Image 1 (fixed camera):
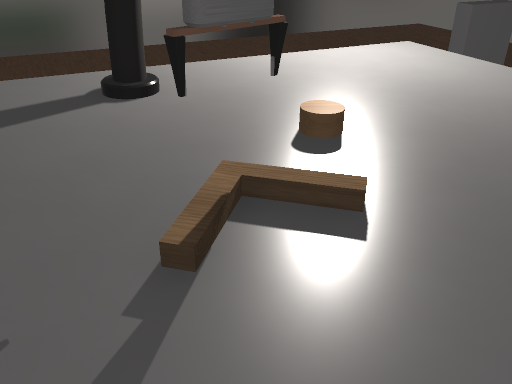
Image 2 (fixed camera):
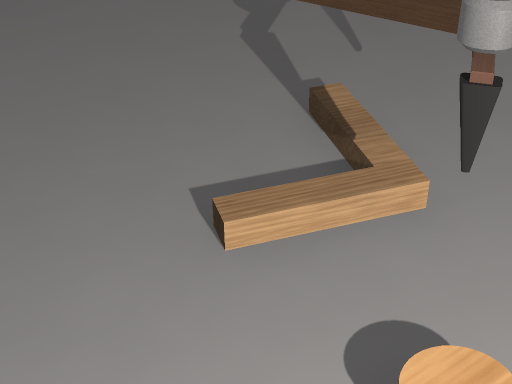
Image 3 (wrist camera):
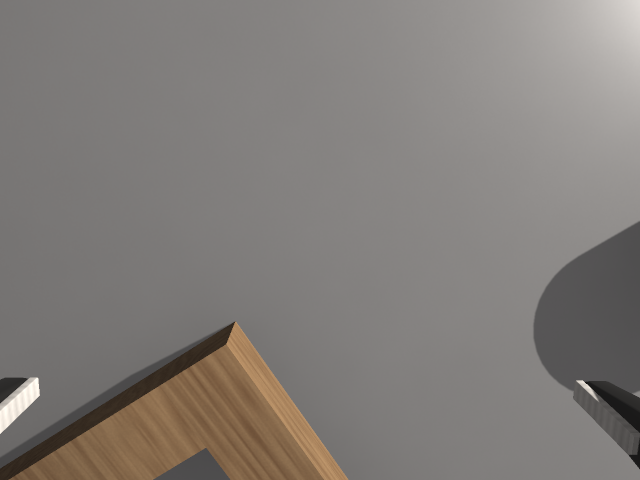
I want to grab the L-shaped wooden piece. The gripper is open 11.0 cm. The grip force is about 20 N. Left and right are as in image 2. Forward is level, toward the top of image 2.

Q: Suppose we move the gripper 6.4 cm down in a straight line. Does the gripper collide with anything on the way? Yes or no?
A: No
